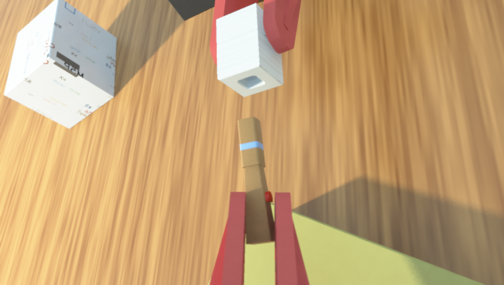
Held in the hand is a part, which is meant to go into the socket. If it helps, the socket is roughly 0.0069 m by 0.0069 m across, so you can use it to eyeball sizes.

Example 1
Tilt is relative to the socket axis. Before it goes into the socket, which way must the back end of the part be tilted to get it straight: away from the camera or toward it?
The back end must be tilted 7° toward the camera.
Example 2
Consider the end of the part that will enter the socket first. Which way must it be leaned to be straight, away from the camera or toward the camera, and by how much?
Away from the camera, 7°
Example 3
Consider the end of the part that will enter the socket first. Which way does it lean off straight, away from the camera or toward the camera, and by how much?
Toward the camera, 7°
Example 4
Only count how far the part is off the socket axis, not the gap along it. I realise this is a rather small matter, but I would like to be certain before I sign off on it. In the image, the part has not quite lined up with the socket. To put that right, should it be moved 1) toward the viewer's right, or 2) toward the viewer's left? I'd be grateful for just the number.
1
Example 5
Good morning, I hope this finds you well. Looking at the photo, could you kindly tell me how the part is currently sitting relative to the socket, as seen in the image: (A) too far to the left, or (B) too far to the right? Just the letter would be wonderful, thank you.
A
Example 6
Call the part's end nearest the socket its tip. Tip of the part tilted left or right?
Left
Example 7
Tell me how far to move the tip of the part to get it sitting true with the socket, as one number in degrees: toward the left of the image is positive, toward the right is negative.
-4°
